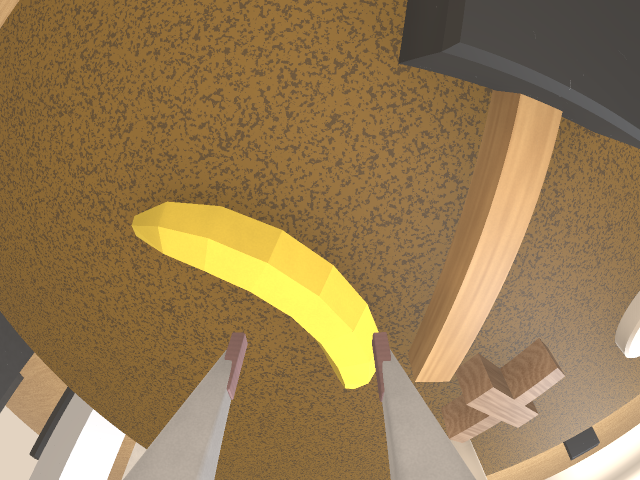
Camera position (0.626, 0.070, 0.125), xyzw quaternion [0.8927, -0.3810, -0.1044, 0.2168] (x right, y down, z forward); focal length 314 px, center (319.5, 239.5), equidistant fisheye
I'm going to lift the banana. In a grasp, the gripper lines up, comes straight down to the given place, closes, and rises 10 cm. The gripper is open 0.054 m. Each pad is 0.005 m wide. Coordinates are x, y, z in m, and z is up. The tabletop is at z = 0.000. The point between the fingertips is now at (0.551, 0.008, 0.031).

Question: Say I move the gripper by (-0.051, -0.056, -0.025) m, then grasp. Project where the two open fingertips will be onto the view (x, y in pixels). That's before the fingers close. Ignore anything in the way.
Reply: (280, 391) and (364, 390)

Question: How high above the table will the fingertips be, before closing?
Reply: 0.007 m

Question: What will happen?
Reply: The fingers miss it, and close on air.

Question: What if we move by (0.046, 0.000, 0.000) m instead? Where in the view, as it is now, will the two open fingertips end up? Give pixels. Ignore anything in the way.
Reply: (319, 277) and (460, 272)

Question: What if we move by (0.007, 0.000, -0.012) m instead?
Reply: (261, 311) and (381, 309)

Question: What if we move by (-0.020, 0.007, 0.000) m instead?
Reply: (210, 349) and (326, 353)
